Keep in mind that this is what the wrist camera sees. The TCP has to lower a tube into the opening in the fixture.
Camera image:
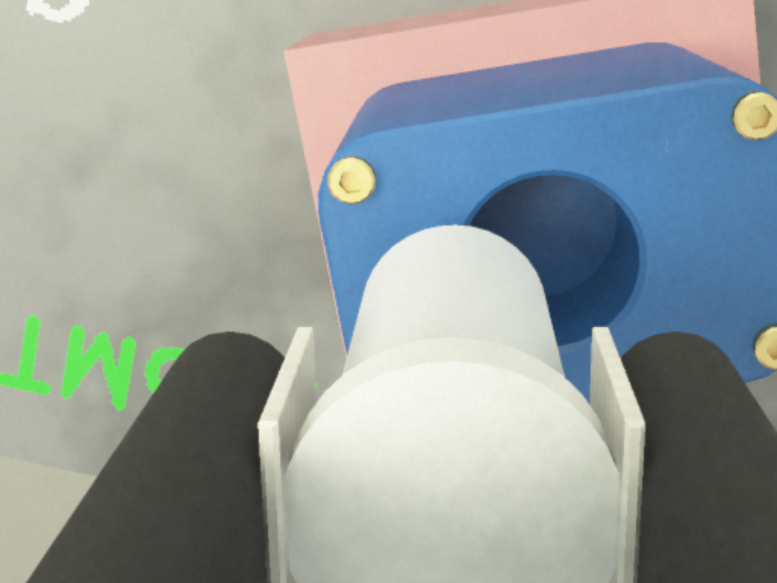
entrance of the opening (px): [550, 264]
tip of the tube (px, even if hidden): [454, 311]
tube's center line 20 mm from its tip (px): [453, 375]
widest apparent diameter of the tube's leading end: 165 px
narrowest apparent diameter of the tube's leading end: 155 px
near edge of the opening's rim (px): [539, 177]
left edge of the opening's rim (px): [461, 277]
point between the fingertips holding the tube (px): [453, 431]
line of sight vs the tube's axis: 20°
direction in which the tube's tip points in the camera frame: [0.00, -0.26, 0.97]
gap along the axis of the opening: 9.5 mm
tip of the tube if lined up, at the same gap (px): [557, 287]
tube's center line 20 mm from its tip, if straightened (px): [454, 375]
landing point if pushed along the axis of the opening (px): [454, 287]
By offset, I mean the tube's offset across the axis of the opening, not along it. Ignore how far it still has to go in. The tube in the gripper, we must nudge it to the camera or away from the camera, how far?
To the camera, 1.3 mm.
